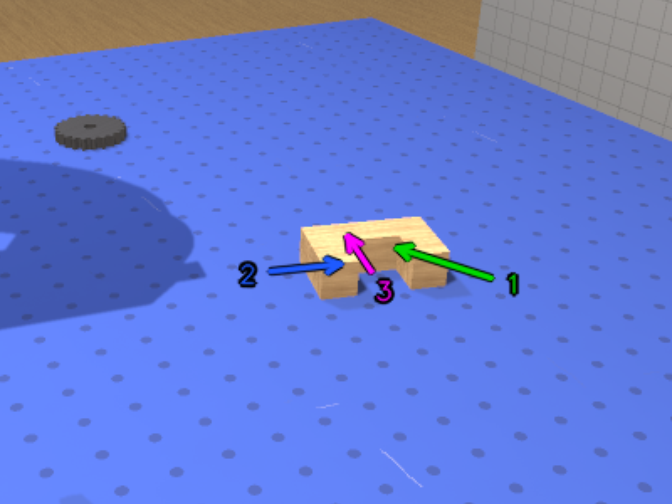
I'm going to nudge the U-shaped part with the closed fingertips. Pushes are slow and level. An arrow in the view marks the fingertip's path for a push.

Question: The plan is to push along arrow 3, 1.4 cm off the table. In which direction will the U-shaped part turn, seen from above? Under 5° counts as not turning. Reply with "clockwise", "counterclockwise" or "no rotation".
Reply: clockwise
